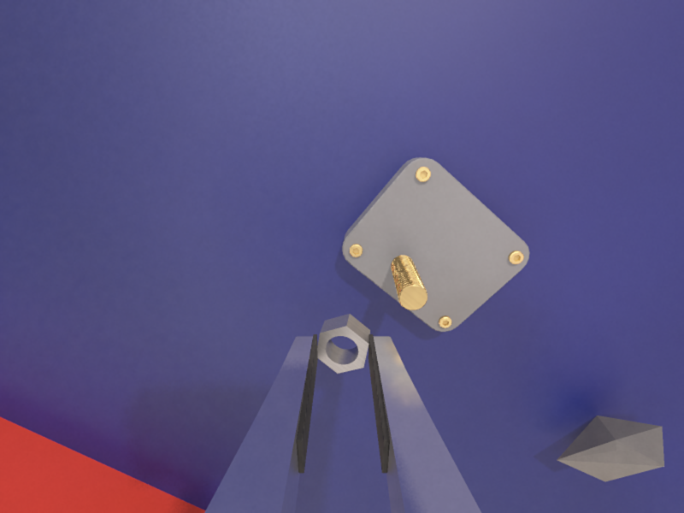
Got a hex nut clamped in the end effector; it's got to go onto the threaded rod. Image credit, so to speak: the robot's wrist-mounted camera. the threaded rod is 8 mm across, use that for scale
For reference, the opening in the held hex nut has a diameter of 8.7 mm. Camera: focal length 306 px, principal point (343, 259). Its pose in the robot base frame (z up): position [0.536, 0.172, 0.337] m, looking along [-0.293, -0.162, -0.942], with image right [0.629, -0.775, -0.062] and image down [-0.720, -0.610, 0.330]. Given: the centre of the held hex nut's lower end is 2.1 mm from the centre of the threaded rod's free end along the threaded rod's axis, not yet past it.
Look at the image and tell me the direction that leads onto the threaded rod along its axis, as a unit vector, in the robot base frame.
[0.00, 0.00, -1.00]
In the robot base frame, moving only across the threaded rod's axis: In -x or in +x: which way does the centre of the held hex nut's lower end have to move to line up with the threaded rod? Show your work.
Move right ≈ 19.5 mm, along [0.72, -0.69, 0.00]
Move away from the camera ≈ -9.0 mm, along [-0.69, -0.72, 0.00]
x: 19.5 × 0.72 + -9.0 × -0.69 = 20.2 mm
Answer: +x
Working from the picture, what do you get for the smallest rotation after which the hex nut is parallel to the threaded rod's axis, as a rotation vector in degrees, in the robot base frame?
[4, 2, 0]
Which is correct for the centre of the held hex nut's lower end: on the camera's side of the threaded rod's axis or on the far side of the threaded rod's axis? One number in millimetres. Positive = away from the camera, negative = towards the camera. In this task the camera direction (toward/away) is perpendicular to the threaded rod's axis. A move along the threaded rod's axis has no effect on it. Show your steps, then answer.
Leading end at (345, 336), threaded rod at (413, 298)
Gap along the axis ≈ 2.1 mm
Pushed straight on, it lands at (345, 332)
Its miss has a component of 28.7 px away from the camera
Scale that way ≈ 3.18 px/mm
Offset = 28.7 / 3.18 = 9.0 mm
Answer: 9.0
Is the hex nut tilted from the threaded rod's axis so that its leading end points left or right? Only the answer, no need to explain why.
right
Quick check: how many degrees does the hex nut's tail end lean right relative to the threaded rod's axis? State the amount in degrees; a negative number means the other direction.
-4
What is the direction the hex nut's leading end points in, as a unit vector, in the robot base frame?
[0.04, -0.07, -1.00]
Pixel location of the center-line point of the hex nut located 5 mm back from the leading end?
(342, 346)
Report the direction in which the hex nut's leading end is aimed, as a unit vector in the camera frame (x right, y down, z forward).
[0.14, -0.31, 0.94]
